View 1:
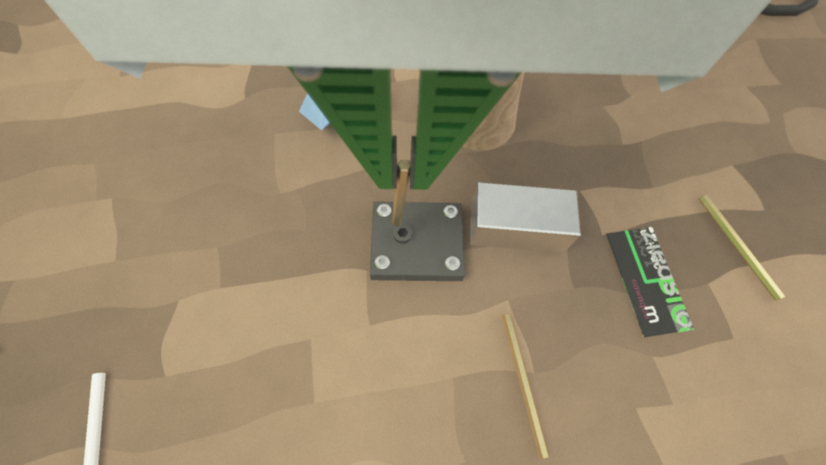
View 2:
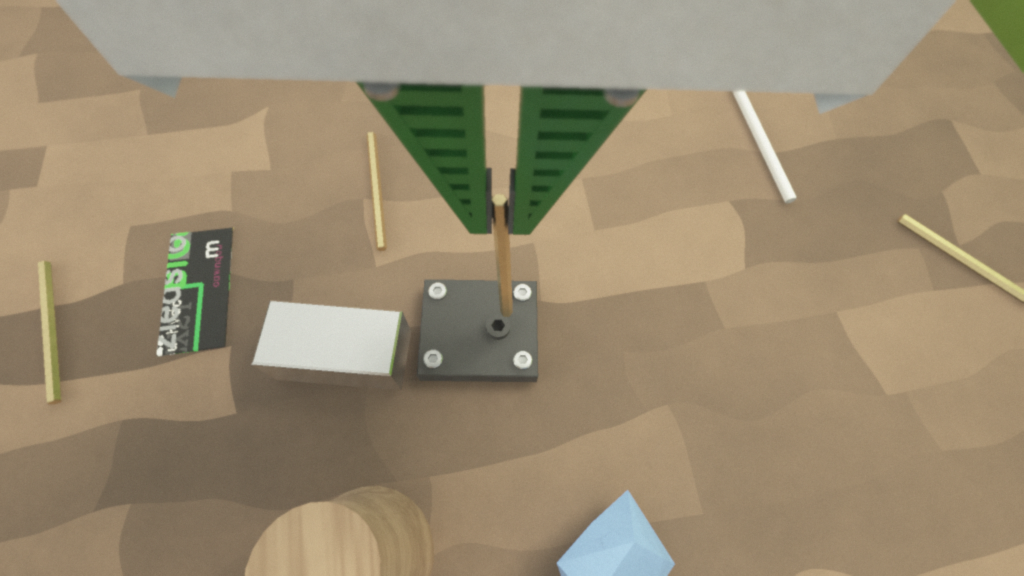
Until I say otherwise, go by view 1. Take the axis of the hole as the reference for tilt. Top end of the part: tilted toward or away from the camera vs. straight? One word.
toward
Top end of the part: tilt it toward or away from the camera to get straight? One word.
away
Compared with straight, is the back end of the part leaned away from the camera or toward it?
Toward the camera
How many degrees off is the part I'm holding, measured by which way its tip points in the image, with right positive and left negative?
-3°
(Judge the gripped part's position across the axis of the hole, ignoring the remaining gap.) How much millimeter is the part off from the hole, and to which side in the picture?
2.8 mm to the left
